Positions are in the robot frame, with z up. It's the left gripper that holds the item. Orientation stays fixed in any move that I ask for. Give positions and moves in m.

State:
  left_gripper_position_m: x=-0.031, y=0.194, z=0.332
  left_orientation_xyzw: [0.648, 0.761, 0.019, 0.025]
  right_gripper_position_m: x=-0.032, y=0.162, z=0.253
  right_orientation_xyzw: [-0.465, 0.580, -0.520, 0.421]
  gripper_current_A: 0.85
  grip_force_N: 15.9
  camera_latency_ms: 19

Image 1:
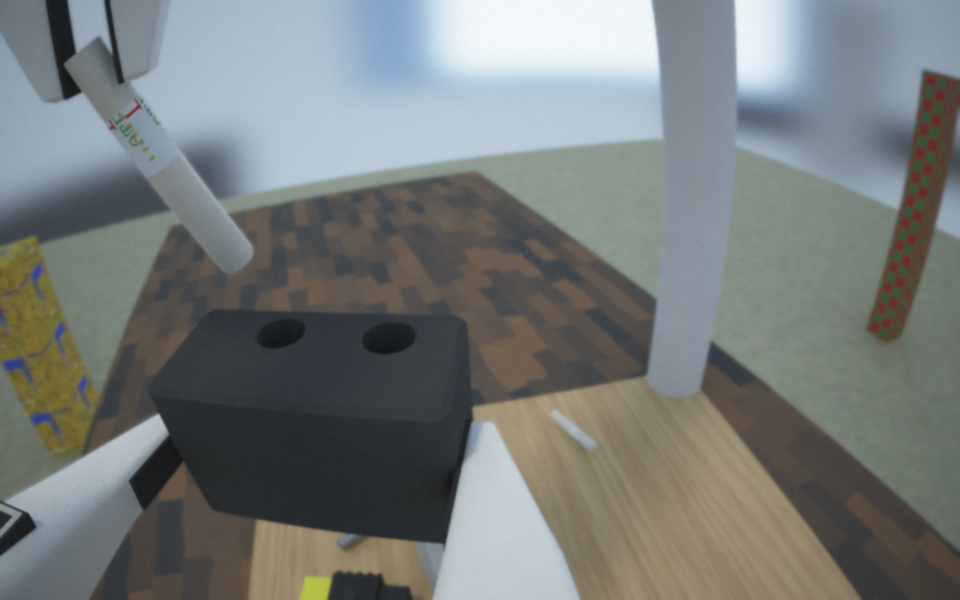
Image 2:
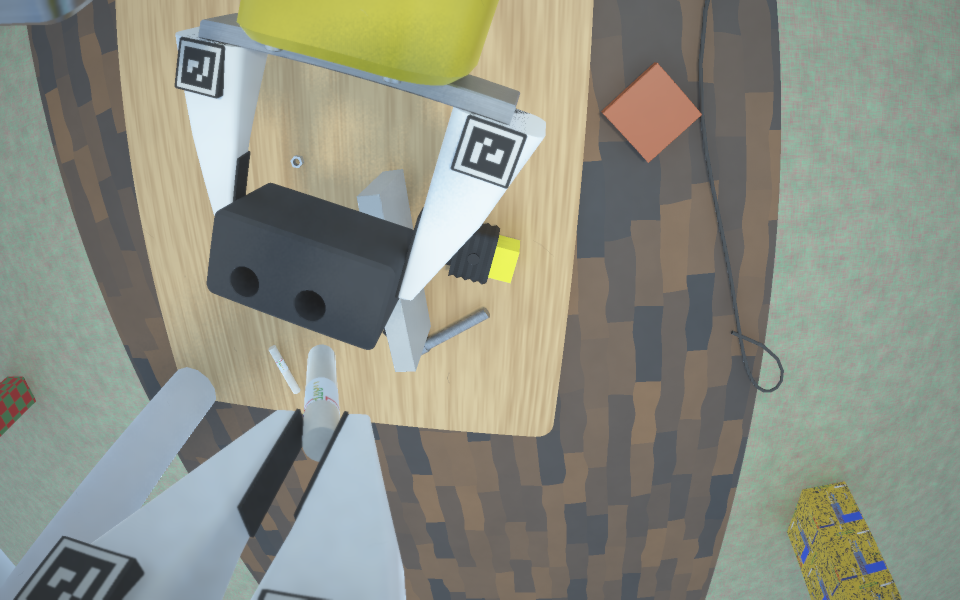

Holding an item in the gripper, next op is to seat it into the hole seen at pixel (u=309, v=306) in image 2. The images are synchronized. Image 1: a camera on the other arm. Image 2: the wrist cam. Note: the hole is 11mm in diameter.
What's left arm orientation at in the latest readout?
[0.648, 0.761, 0.019, 0.025]
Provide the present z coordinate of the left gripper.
0.332 m
